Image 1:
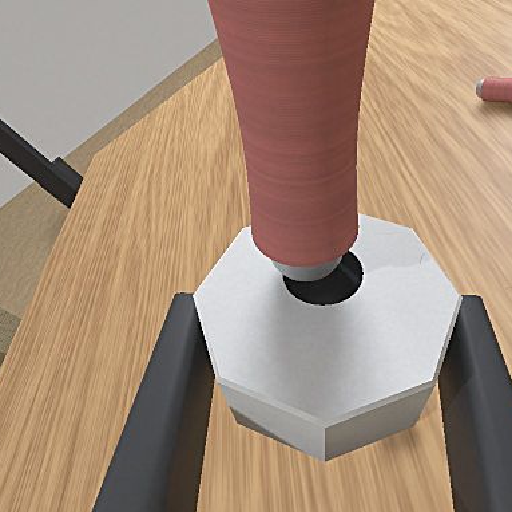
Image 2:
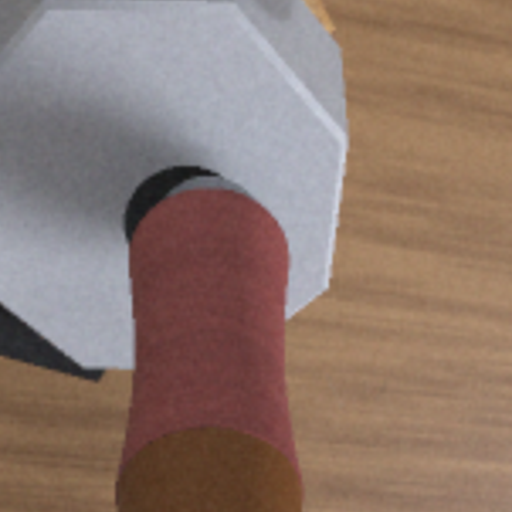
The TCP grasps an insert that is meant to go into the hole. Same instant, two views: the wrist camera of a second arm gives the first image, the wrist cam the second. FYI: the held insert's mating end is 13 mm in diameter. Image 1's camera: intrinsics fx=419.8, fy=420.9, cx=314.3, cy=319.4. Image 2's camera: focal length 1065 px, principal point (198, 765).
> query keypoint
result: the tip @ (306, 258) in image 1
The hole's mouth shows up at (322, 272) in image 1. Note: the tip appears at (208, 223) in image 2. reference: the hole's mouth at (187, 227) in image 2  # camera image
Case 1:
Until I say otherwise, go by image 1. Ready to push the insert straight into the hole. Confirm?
Not yet. Shift the insert 2.9 mm to the right and 1.6 mm nearer to the camera. Then push it straight in.
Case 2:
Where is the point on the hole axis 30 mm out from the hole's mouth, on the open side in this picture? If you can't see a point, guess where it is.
(322, 114)
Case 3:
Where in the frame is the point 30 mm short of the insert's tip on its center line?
(297, 88)
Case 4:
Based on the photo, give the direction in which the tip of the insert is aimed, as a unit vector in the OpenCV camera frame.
[0.02, 0.57, 0.82]
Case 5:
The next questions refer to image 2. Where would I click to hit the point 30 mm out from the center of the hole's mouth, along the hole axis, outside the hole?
(180, 409)
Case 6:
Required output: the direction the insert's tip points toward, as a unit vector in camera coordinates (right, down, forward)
[0.00, -0.87, 0.49]
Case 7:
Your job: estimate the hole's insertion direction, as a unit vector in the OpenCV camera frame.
[0.02, -0.87, 0.49]
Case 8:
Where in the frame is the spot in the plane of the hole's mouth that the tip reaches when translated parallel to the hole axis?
(209, 210)
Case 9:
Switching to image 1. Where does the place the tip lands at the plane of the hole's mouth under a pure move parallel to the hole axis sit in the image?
(307, 266)
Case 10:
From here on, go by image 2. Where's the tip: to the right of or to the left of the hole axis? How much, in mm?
right, 2.4 mm
